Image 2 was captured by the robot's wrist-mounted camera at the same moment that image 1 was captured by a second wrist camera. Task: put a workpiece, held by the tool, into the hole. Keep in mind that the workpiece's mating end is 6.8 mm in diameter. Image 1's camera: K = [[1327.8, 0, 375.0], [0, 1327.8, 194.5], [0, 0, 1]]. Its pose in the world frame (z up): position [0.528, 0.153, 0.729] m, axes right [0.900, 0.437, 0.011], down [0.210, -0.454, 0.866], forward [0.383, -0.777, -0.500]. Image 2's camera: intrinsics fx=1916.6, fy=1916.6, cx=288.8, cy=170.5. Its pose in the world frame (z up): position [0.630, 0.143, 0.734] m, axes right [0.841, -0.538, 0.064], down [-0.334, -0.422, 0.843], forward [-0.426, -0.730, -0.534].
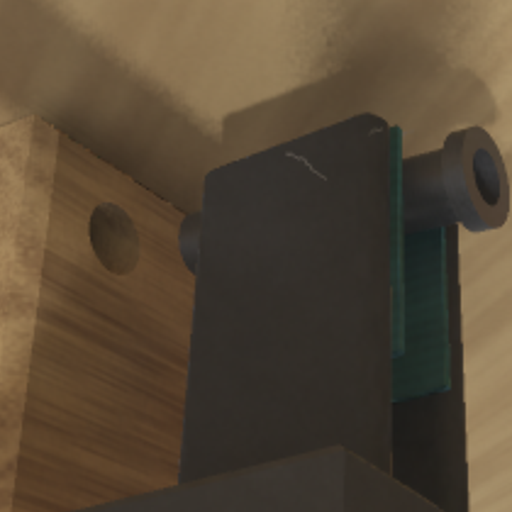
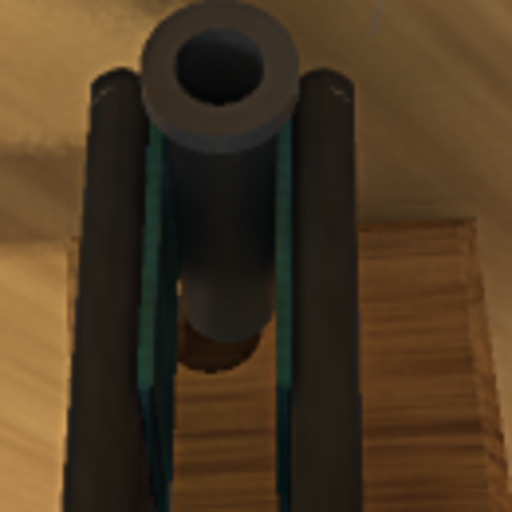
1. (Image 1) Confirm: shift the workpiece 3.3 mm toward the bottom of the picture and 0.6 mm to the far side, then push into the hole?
No. That move goes the wrong way. Tilt the workpiece's rear end 3 deg toward the top of the picture and 2 deg to the far side, pivoting on its leading end. Shift the workpiece 3.3 mm toward the top of the picture and 0.6 mm to the far side. Then slide it straight in.
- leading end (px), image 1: (200, 245)
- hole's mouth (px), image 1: (115, 238)
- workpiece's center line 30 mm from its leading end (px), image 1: (468, 181)
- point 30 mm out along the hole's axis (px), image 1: (362, 156)
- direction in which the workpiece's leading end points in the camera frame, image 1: [-0.85, 0.21, 0.48]
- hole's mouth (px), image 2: (212, 327)
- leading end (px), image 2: (229, 298)
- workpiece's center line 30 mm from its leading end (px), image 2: (220, 82)
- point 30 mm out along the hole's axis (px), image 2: (196, 109)
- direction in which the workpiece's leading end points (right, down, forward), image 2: [-0.01, 0.48, 0.88]
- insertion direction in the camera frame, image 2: [0.00, 0.54, 0.84]
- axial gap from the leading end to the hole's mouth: 10.1 mm
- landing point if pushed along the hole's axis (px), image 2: (232, 362)
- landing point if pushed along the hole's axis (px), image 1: (121, 270)
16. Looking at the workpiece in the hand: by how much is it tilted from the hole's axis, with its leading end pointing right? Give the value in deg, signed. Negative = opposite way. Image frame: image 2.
0
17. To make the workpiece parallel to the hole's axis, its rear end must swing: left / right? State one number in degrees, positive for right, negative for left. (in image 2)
0
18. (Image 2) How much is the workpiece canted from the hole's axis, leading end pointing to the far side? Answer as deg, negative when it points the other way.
4
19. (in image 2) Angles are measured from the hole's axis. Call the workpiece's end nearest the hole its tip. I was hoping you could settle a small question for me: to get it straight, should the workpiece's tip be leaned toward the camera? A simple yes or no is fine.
Yes
